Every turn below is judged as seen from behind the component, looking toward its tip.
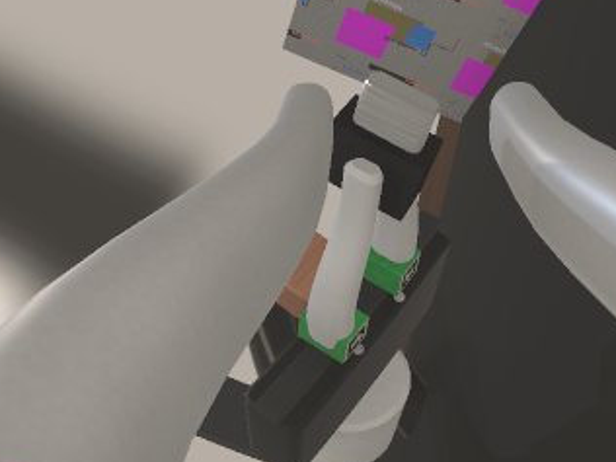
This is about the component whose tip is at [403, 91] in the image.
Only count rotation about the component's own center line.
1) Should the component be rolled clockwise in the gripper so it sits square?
no
